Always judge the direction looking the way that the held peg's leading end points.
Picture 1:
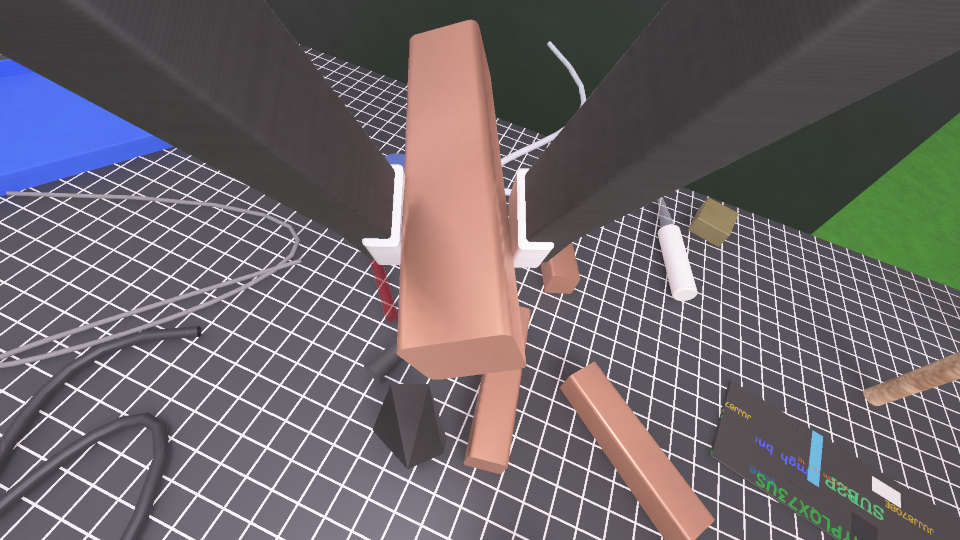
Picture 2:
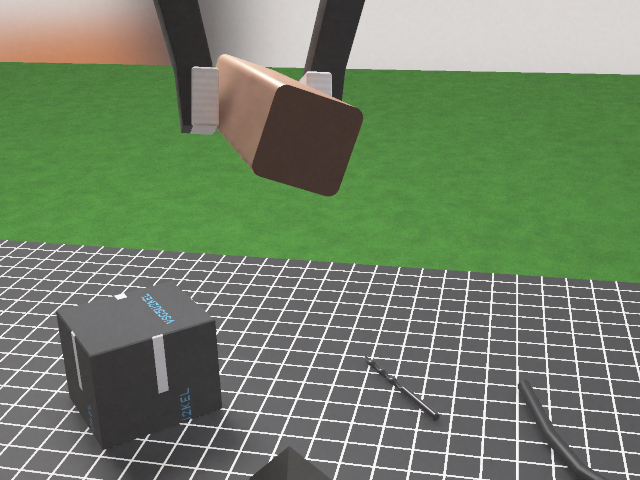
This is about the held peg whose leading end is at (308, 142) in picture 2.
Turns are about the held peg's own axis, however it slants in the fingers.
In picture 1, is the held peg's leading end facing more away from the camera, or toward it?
Away
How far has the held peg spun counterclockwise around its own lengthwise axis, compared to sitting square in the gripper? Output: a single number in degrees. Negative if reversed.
+16.2
